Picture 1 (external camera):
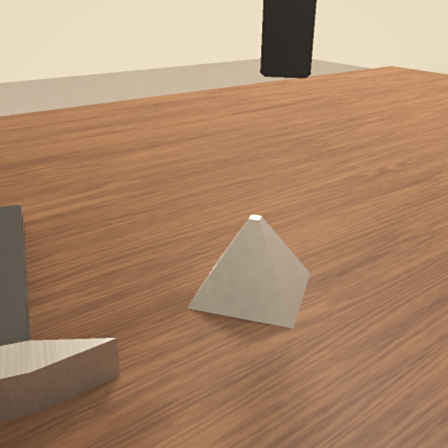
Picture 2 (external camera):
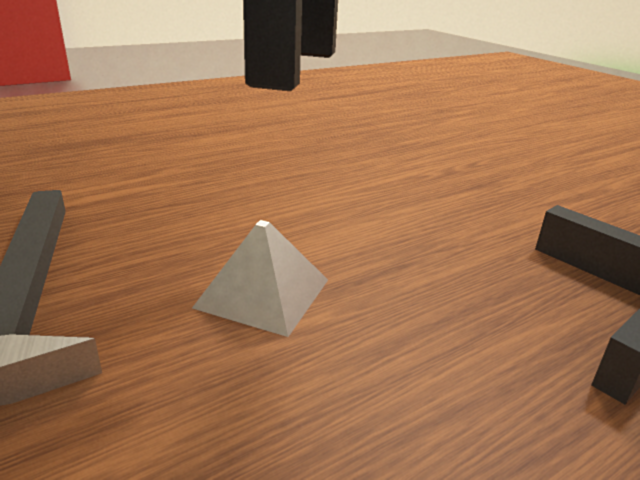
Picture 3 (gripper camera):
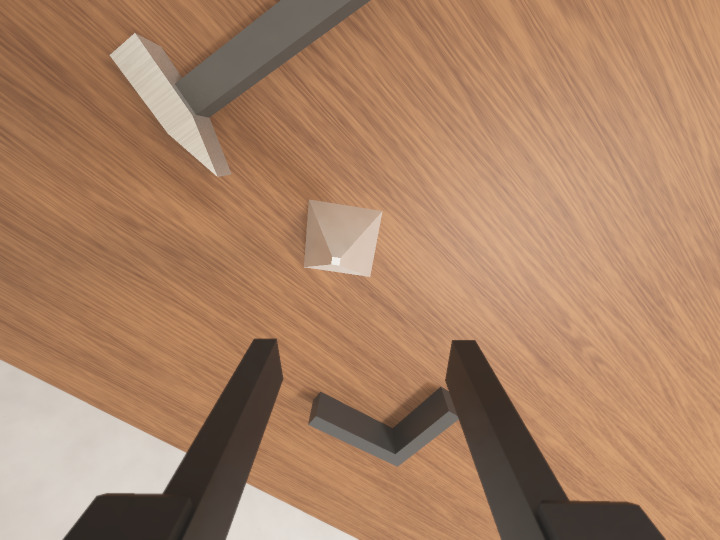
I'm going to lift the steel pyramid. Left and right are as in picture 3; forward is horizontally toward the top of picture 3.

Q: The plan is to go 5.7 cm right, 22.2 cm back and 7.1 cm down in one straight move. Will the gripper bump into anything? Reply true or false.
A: false
